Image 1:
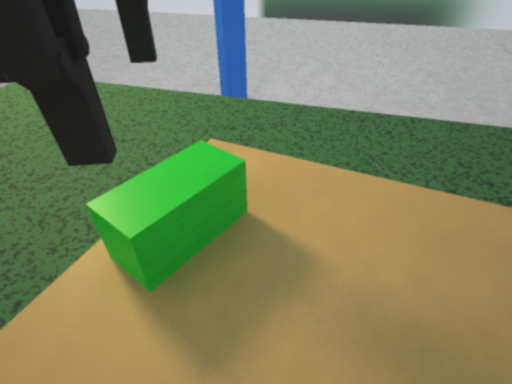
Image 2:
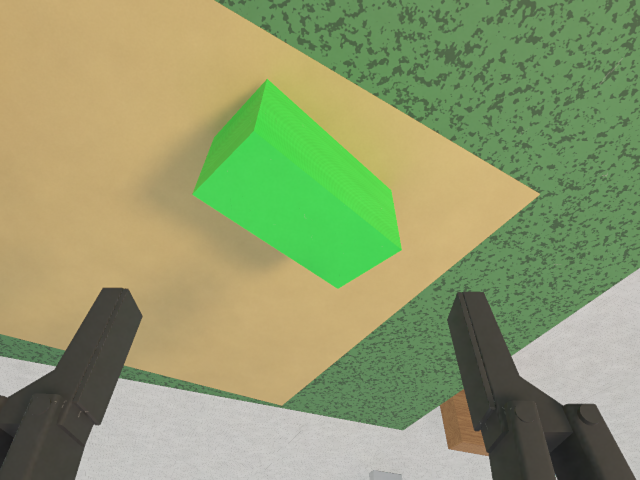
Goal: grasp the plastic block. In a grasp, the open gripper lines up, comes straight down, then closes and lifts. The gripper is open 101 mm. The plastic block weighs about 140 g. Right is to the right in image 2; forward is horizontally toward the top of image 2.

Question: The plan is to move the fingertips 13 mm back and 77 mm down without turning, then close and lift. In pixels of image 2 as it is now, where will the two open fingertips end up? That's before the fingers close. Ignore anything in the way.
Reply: (199, 187) and (411, 189)

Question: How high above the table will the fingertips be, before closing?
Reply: 20 mm

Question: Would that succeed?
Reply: Yes.
